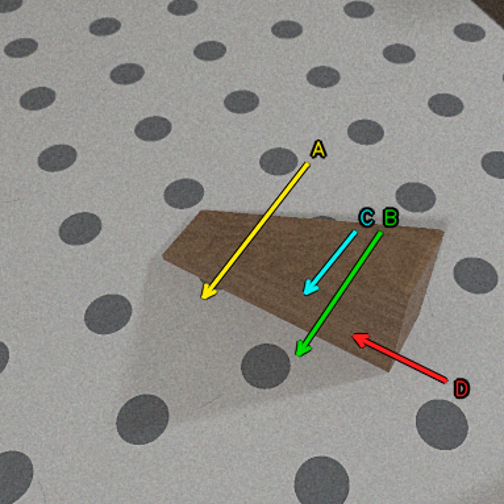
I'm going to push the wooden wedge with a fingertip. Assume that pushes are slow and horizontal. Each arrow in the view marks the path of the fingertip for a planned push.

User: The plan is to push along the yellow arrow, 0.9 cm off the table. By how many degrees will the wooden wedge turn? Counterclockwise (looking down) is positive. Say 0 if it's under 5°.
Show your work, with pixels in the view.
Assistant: The push goes from (307, 164) to (204, 296).
In the view, it goes mostly down.
The center of mass is at (321, 277). Projected to the push's height, it's at (320, 288).
The push's line passes left of the center of mass.
Pushing down, left of the center of mass, turns it counterclockwise.
Answer: 42
